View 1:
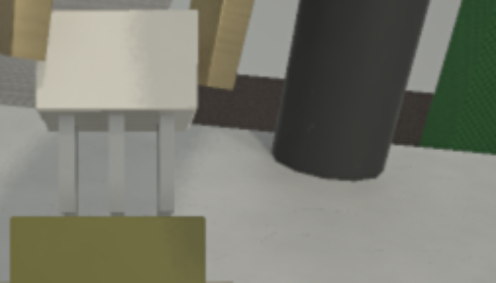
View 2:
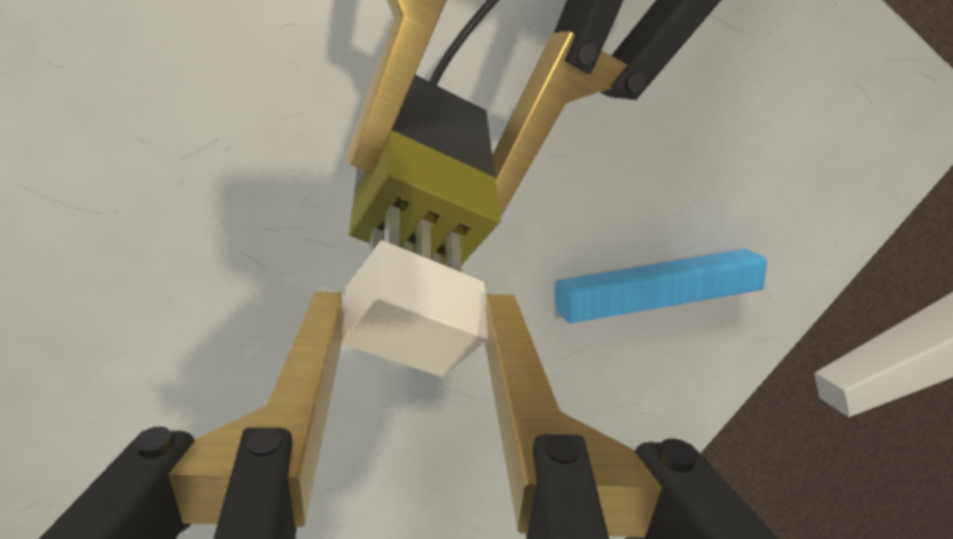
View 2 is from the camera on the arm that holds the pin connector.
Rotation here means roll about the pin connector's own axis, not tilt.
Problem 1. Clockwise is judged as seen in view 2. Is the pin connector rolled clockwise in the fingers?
yes
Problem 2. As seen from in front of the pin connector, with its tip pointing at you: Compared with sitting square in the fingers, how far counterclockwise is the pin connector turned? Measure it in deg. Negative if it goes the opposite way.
29
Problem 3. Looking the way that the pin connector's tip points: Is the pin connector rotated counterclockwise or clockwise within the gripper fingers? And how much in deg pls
clockwise, 29 degrees
